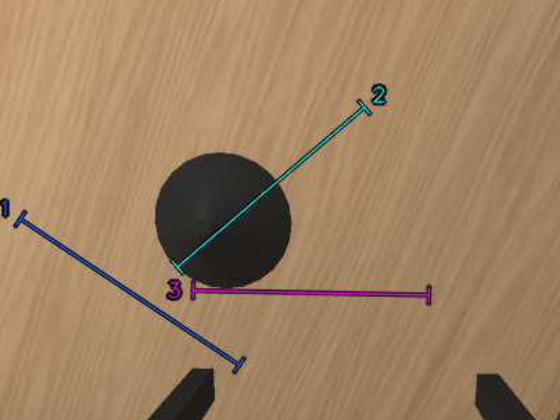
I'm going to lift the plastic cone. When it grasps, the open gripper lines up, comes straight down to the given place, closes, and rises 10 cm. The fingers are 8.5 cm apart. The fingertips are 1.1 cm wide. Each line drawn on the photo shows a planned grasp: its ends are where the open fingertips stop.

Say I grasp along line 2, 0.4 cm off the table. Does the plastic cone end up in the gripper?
No.
